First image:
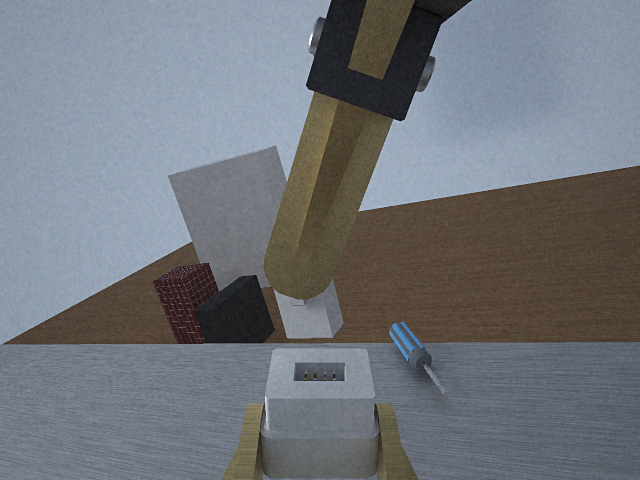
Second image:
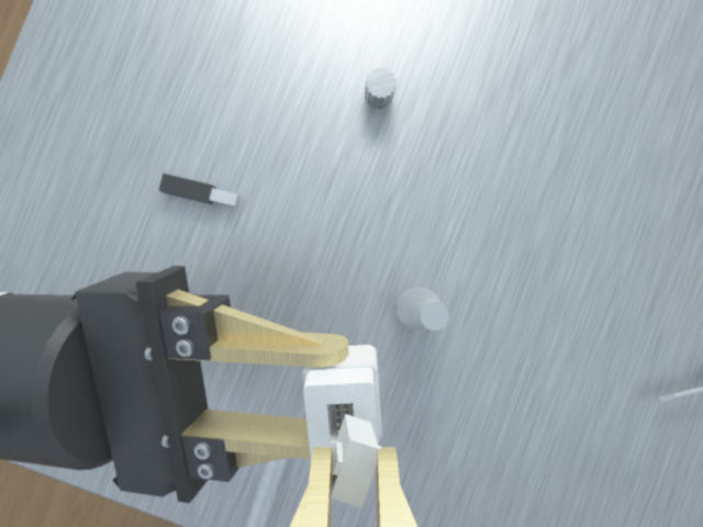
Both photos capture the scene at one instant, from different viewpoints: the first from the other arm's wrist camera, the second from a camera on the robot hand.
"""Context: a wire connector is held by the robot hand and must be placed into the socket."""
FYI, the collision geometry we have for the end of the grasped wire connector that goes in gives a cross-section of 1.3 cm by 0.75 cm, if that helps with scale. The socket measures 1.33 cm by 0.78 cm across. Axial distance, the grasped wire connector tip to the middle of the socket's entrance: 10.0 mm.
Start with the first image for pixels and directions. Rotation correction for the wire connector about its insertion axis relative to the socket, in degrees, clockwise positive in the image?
-24
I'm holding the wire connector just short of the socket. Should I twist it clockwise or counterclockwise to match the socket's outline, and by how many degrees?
Counterclockwise, 24 degrees.
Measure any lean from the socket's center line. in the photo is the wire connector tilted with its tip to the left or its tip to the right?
right
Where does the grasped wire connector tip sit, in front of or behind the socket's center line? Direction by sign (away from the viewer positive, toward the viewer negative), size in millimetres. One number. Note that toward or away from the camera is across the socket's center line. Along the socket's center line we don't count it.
3.0
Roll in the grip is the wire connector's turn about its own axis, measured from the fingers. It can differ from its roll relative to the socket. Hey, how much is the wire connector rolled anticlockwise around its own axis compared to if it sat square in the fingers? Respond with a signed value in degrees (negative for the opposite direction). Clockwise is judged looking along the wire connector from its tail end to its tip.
-19
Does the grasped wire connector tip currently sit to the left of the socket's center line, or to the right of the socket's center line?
Left
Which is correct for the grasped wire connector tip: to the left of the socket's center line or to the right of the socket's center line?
Left
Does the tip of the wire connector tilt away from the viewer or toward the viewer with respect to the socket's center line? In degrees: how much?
Toward, 6°
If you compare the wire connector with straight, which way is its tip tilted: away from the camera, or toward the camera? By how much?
Toward the camera, 6 degrees
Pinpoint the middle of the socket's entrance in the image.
(320, 371)
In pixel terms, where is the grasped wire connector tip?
(315, 331)
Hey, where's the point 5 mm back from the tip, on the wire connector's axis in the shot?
(311, 313)
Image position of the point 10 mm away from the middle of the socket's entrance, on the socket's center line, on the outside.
(320, 337)
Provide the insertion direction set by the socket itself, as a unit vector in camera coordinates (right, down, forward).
[0.00, 0.94, 0.33]
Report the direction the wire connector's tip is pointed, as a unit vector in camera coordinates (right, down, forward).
[0.23, 0.95, 0.22]
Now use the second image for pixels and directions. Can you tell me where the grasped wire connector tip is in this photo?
(350, 439)
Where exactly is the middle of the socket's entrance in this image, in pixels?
(341, 423)
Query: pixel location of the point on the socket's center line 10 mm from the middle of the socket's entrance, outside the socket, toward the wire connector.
(340, 443)
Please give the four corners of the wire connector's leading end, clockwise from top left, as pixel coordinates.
(345, 413), (370, 421), (355, 465), (330, 457)
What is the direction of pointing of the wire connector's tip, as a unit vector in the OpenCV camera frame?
[-0.07, -0.01, 1.00]
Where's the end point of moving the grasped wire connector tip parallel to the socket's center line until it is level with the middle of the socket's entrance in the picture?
(351, 419)
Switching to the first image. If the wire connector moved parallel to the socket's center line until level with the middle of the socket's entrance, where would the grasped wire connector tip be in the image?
(315, 364)
